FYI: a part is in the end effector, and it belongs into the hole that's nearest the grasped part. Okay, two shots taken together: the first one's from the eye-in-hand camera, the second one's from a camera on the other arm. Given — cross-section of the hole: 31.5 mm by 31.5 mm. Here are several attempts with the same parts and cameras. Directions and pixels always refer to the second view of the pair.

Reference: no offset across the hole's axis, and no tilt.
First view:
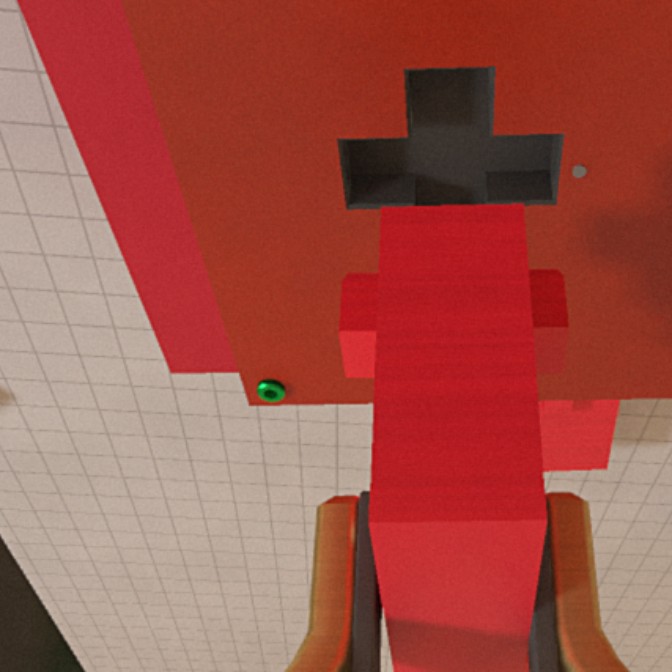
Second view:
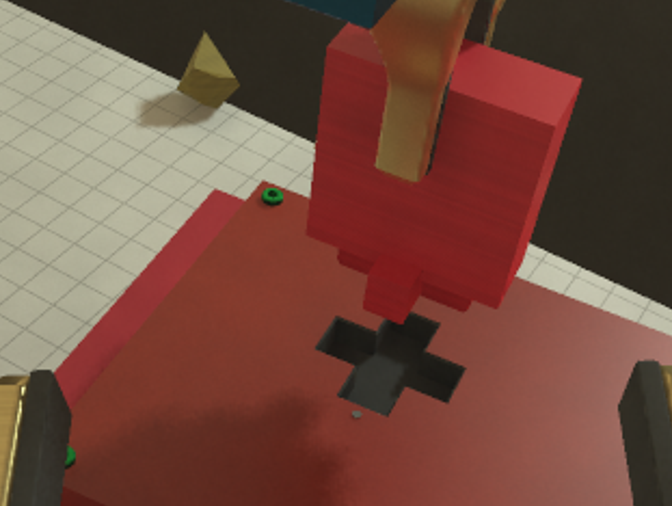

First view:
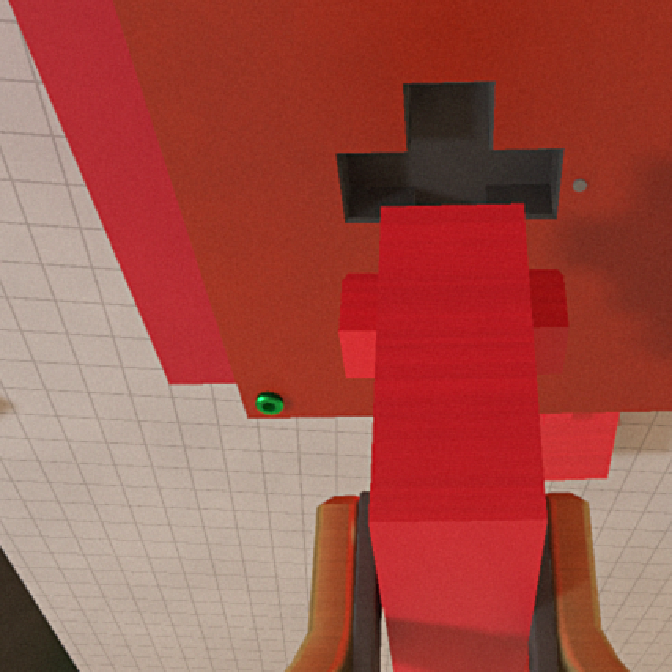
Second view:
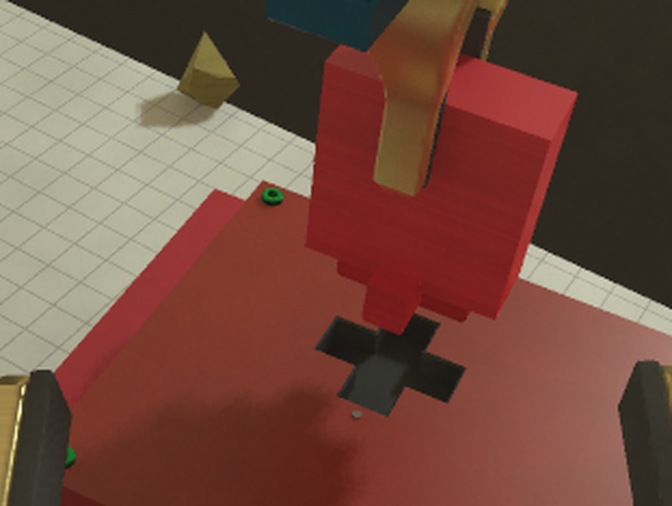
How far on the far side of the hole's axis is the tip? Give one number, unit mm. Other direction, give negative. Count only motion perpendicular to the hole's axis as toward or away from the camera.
-0.2
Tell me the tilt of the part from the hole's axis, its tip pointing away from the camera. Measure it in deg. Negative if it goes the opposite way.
0.0
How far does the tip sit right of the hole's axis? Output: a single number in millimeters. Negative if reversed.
0.2
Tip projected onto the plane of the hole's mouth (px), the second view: [391, 359]
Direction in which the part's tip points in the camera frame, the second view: [-0.09, 0.61, 0.79]
